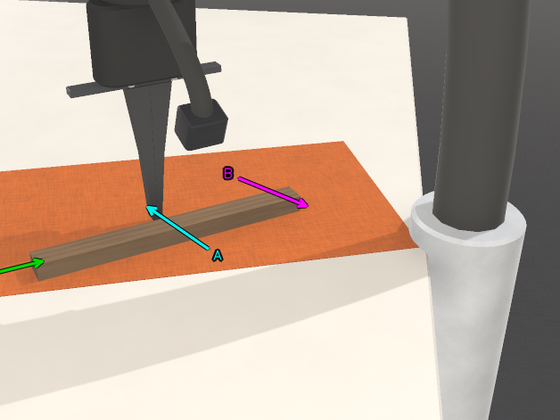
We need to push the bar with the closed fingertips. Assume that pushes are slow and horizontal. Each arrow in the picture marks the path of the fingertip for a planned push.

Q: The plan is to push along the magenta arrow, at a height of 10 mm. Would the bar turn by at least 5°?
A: Yes.
